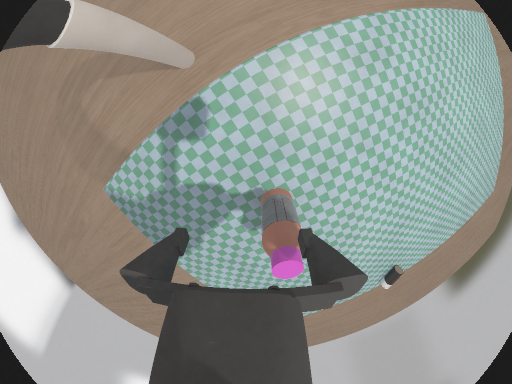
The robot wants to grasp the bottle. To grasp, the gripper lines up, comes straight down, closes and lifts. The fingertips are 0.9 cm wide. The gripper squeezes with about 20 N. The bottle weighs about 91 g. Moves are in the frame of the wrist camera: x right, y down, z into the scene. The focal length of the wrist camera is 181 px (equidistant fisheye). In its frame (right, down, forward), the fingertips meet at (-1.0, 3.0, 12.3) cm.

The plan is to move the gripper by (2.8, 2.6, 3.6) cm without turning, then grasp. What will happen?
It's held firmly, and lifts cleanly.

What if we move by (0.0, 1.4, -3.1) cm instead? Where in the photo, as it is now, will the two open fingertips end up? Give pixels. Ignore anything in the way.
(172, 267) and (309, 270)

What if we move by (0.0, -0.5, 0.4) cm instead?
(189, 225) and (297, 226)

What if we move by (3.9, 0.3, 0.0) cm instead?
(241, 239) and (347, 235)

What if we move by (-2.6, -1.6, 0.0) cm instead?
(157, 210) and (261, 211)

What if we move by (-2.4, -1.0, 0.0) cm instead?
(160, 218) and (265, 220)

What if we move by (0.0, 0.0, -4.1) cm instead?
(161, 250) and (316, 252)

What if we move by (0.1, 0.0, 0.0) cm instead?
(189, 233) and (299, 234)

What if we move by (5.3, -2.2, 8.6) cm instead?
(259, 198) and (324, 198)
